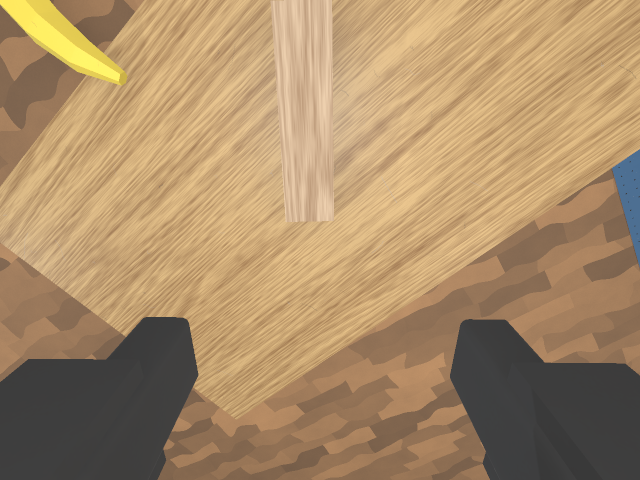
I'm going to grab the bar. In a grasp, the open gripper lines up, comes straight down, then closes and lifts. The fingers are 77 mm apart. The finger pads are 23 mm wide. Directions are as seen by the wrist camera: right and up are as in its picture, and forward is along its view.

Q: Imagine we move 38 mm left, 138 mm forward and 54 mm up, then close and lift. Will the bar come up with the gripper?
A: No

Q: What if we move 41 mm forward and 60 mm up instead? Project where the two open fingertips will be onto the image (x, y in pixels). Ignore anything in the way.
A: (232, 176) and (413, 176)

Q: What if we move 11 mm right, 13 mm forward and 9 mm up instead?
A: (242, 308) and (470, 310)

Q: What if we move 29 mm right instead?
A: (293, 349) and (554, 351)

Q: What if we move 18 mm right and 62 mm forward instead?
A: (281, 305) and (437, 306)

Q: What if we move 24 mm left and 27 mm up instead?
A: (114, 259) and (374, 260)

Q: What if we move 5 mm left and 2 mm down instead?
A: (177, 356) and (437, 357)

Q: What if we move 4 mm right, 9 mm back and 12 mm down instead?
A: (196, 407) and (485, 409)

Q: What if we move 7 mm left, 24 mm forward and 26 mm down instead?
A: (202, 396) and (408, 398)
